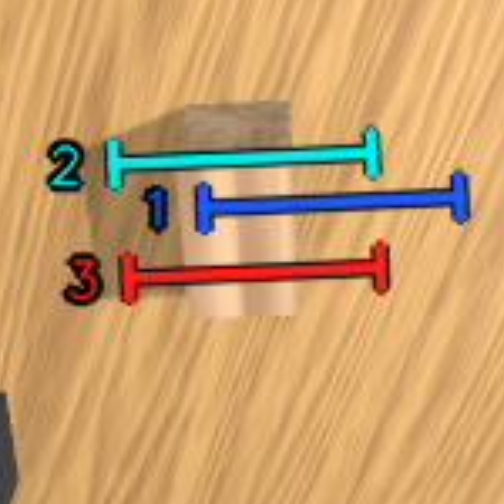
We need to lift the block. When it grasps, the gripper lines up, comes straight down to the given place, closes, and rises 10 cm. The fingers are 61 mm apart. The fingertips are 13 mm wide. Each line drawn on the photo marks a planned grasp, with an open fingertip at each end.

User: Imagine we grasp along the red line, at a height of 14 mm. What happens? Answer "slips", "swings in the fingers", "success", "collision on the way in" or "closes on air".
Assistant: success
